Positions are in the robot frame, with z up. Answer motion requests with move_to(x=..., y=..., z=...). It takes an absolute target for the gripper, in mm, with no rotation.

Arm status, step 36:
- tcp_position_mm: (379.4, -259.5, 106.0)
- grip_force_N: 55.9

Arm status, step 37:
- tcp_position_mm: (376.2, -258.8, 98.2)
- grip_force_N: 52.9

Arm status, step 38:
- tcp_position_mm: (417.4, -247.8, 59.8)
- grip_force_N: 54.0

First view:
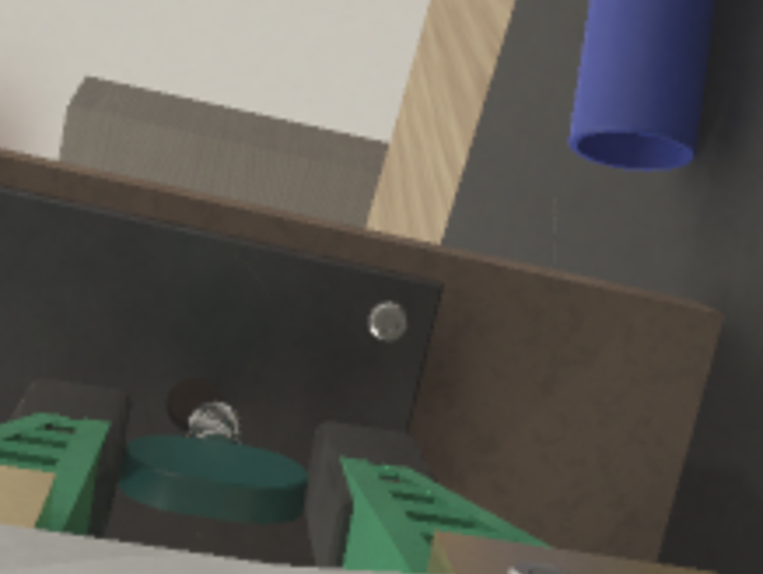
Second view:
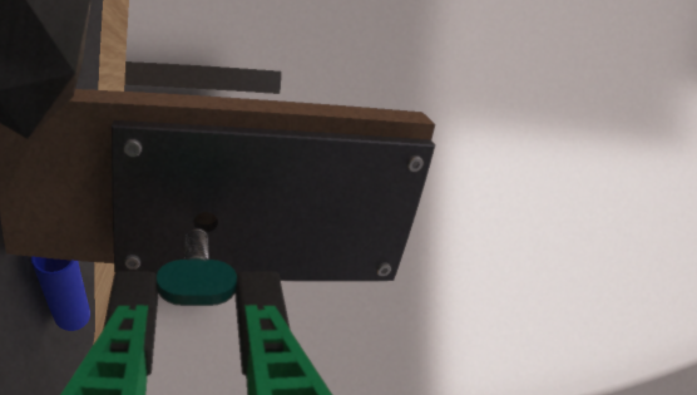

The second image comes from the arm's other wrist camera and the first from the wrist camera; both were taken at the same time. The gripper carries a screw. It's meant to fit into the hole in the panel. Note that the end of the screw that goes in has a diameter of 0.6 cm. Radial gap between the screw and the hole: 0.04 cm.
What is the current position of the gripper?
(417.4, -247.8, 59.8)
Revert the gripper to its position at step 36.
move_to(x=379.4, y=-259.5, z=106.0)
